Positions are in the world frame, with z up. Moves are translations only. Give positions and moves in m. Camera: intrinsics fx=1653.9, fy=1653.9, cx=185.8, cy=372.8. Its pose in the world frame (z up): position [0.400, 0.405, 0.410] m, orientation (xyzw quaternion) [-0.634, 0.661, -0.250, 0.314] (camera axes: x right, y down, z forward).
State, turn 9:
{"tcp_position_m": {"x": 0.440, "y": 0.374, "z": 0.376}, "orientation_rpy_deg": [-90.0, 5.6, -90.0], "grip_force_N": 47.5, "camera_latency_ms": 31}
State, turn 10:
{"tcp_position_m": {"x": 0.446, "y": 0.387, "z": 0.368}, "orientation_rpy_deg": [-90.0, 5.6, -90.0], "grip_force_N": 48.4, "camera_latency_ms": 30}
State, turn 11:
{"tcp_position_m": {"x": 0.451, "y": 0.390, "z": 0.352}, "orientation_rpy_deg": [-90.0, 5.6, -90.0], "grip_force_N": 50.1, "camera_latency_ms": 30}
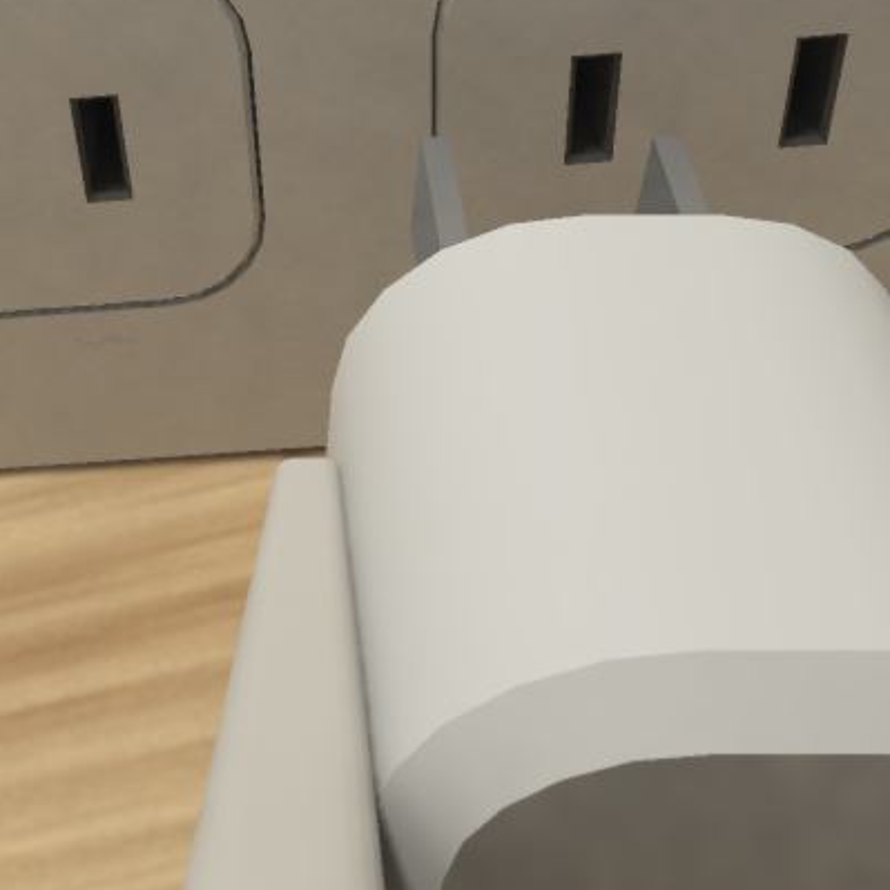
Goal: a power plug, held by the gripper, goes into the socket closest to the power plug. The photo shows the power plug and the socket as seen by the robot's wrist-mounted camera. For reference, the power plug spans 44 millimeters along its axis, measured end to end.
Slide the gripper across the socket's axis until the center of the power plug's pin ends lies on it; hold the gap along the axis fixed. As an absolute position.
{"x": 0.451, "y": 0.380, "z": 0.352}
